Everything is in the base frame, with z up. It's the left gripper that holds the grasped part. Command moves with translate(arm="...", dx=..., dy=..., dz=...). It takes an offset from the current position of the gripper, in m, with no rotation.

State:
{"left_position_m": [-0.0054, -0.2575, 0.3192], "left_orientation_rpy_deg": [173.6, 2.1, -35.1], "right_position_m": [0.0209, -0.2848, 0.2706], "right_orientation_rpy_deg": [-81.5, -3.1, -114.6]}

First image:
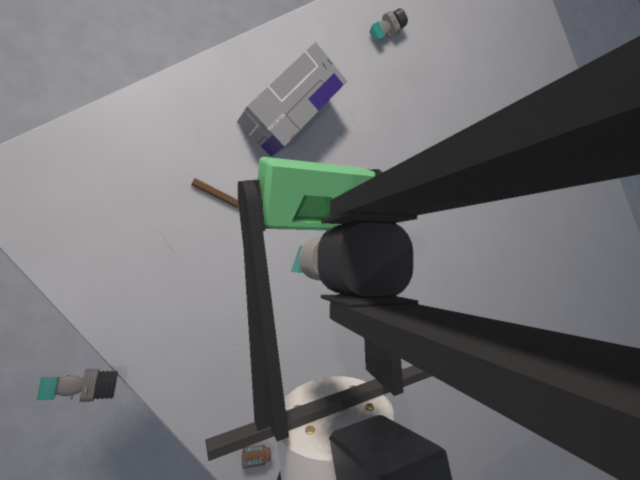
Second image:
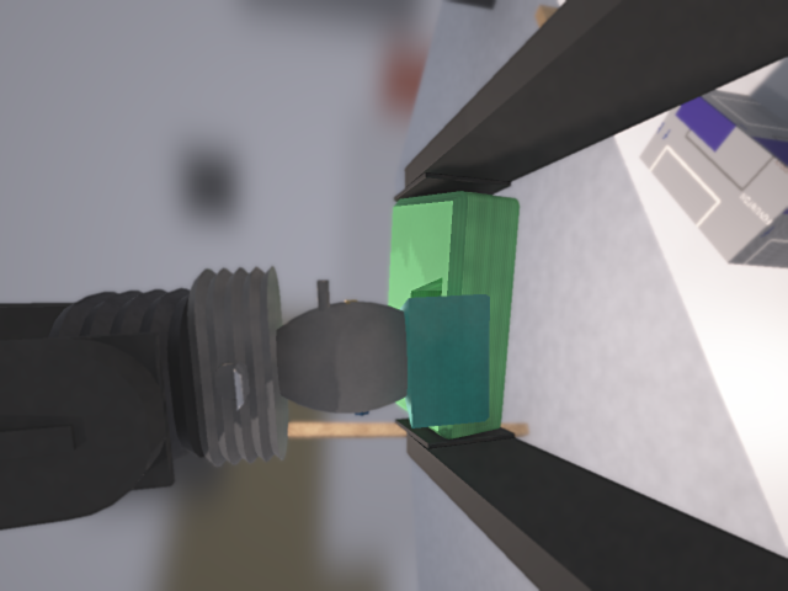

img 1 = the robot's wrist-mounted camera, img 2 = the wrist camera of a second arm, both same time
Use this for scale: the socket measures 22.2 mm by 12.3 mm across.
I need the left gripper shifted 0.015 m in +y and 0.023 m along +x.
translate(arm="left", dx=0.0230, dy=0.0150, dz=0.0000)
